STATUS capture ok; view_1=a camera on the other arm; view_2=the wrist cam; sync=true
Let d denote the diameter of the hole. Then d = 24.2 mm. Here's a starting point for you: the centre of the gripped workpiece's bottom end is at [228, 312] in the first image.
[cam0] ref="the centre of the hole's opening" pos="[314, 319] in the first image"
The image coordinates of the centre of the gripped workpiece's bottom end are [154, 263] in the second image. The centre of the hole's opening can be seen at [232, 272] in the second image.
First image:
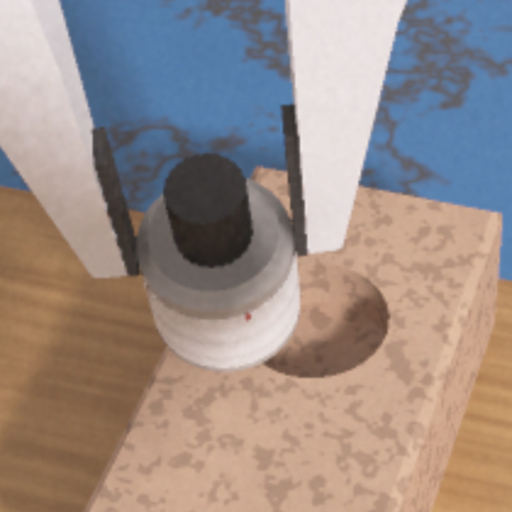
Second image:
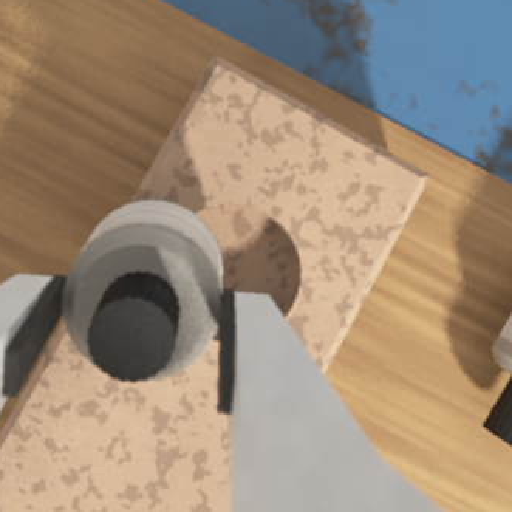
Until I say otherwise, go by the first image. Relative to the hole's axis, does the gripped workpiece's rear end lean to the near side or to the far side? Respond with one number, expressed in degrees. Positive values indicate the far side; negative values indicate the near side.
-13
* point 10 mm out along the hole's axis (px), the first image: [310, 277]
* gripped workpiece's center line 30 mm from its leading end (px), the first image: [209, 211]
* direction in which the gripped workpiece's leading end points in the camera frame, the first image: [0.07, 0.44, 0.89]
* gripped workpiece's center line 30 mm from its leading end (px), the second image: [135, 324]
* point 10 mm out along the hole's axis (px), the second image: [234, 277]
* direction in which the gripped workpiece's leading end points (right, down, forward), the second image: [-0.01, -0.13, 0.99]
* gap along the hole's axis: 3.1 mm
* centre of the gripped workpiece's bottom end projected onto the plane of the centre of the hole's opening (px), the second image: [155, 262]
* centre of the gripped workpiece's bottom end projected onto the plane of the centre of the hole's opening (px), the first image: [230, 324]
